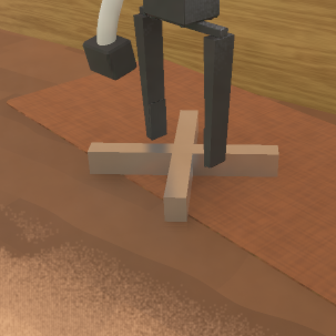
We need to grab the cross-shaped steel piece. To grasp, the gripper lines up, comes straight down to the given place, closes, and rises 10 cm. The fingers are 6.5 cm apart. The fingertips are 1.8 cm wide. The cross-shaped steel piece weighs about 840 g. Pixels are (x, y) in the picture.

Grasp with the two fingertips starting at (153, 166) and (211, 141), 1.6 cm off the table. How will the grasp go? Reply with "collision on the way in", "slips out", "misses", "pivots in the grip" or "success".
success
